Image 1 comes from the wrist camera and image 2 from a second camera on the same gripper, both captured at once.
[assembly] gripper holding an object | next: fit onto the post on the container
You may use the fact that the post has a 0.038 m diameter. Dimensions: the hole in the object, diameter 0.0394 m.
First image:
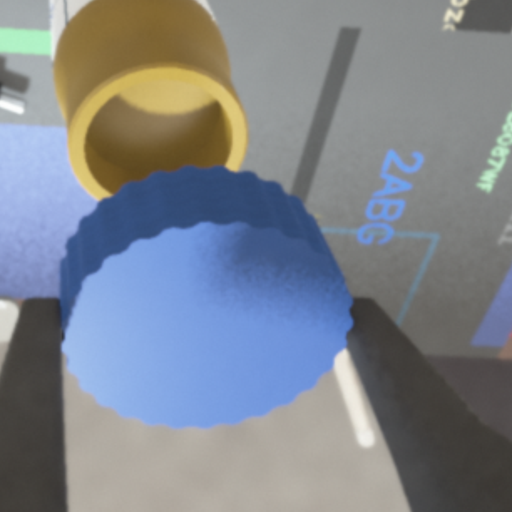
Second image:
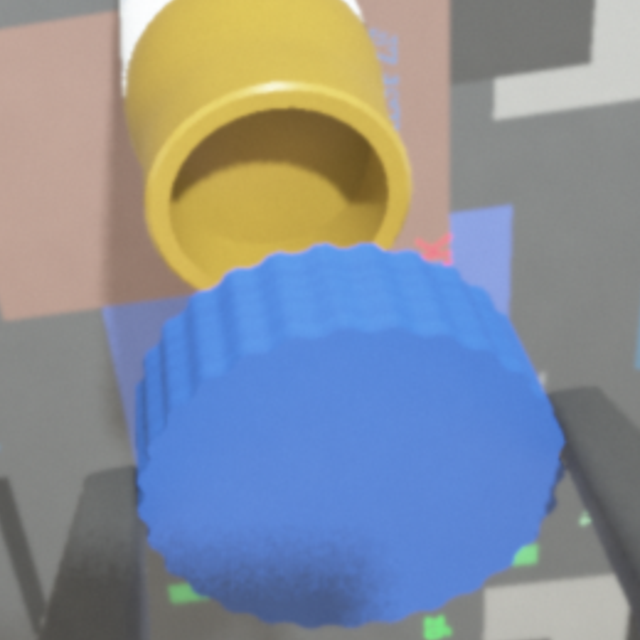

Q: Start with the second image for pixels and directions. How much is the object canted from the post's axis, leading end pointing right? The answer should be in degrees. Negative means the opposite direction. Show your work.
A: Leading end at [326, 402]
10 mm back along its center line: [342, 467]
If it were straight, that would be at [342, 467]
The difference has a component of 0.0 px left
At about 9.69 px/mm, that's 0.0 / 9.69 = 0.0 mm
Its rear end leans asin(0.0 / 10) = 0° that way
Answer: 0

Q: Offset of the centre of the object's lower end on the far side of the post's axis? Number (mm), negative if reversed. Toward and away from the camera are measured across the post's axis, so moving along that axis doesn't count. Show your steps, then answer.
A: The second image: leading end at [326, 402], post at [278, 205]
The first image: leading end at [190, 274], post at [158, 145]
Let g be the gap along the axis, d the offset away from the second image's camera, and s the offset to the right in the second image
s ≈ 0.0 mm
In the second image it looks 22.7 mm out along the axis: 0.55 g + 0.84 d = 22.7
In the first image it looks 21.7 mm out along the axis: 0.55 g - 0.81 d - 0.2 s = 21.7
Solving: g = 40.3 mm, d = 0.6 mm
Answer: 0.6

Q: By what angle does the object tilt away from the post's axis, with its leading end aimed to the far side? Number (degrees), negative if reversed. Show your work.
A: Leading end at [326, 402]
10 mm back along its center line: [342, 467]
If it were straight, that would be at [342, 467]
The difference has a component of 0.0 px to the near side
At about 6.8 px/mm, that's 0.0 / 6.8 = 0.0 mm
Its rear end leans asin(0.0 / 10) = 0° that way
Answer: 0
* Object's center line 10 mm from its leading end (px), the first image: [201, 318]
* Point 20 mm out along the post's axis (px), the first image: [172, 203]
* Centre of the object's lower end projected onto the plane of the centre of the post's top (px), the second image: [279, 208]
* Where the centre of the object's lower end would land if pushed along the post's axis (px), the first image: [158, 143]
